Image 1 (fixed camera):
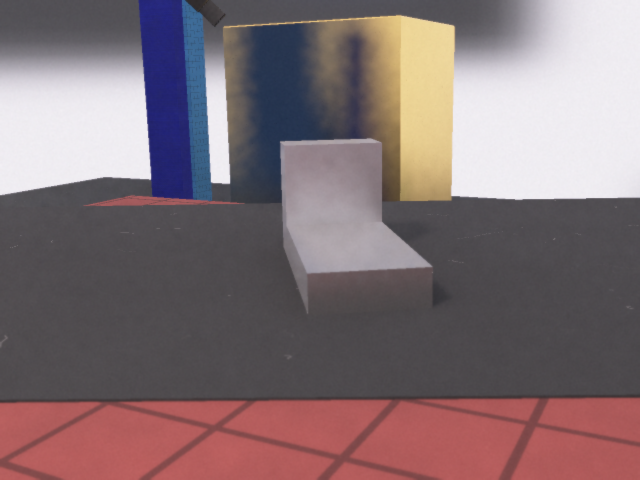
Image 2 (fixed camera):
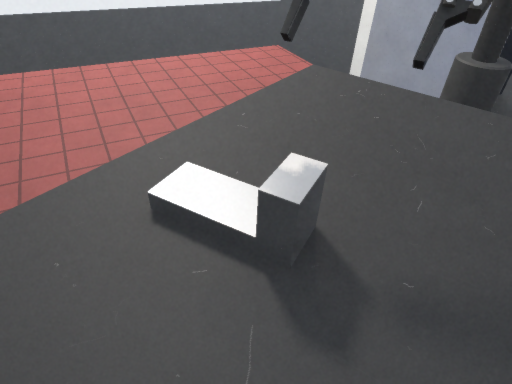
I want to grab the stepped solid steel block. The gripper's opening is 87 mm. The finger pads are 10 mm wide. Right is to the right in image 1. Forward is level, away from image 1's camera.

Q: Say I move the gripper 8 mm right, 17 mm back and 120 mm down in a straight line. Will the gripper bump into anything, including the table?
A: No
